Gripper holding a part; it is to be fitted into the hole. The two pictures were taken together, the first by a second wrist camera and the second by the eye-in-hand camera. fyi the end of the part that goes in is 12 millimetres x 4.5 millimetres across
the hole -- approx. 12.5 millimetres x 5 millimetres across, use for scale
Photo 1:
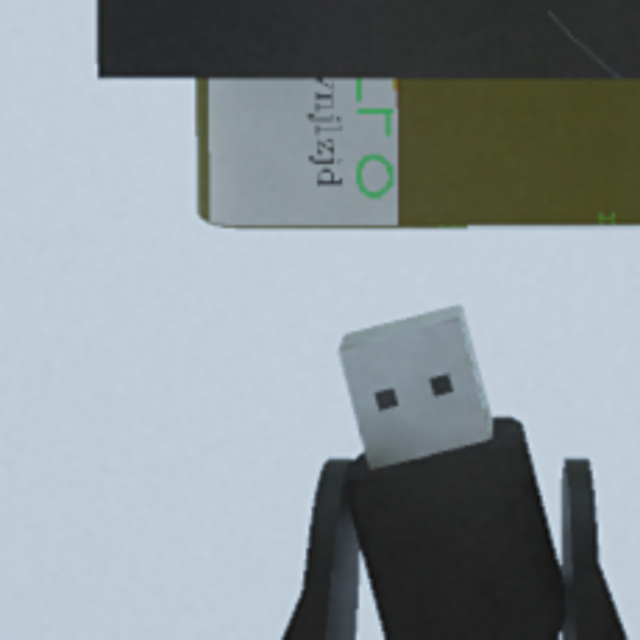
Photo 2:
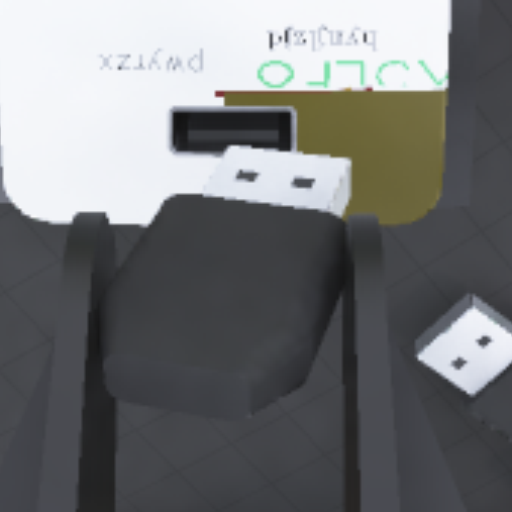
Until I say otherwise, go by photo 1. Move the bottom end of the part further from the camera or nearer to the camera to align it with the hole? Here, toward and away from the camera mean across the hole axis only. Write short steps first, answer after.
Photo 1: tip at (400, 325), hole at (461, 194)
Photo 2: tip at (289, 171), hole at (232, 131)
Let g be the gap along the axis, d the offset away from photo 1's camera, and s the offset to the right in photo 1
s ≈ -5.8 mm
In photo 1 it looks 12.2 mm out along the axis: 0.97 g - 0.24 d - 0.01 s = 12.2
In photo 2 it looks 3.5 mm out along the axis: 0.44 g - 0.9 d + 0.01 s = 3.5
Solving: g = 13.1 mm, d = 2.5 mm
=> nearer

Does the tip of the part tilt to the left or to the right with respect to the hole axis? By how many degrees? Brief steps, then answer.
Tip at (400, 325)
30 mm back along its center line: (480, 628)
If it were straight, that would be at (402, 630)
The difference has a component of 77.9 px to the right
At about 10.45 px/mm, that's 77.9 / 10.45 = 7.5 mm
Its rear end leans asin(7.5 / 30) = 14° that way, so its tip points to the left
=> left, 14 degrees

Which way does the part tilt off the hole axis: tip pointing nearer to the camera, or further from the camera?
further

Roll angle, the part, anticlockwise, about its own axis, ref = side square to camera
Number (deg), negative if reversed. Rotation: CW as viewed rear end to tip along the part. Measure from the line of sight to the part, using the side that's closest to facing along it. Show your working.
Across its tip, its midline runs from (339, 341) to (461, 309)
Square to the camera, that would run from (338, 344) to (461, 306)
So it's rolled about 10° anticlockwise
=> 10
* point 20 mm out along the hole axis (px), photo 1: (462, 405)
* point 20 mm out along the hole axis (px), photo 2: (226, 224)
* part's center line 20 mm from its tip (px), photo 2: (231, 282)
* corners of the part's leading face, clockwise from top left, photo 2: (229, 143), (351, 157), (350, 197), (230, 183)
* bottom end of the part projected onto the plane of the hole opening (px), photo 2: (288, 113)
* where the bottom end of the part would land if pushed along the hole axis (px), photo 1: (399, 188)

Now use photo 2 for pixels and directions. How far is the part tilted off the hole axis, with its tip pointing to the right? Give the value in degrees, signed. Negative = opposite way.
14
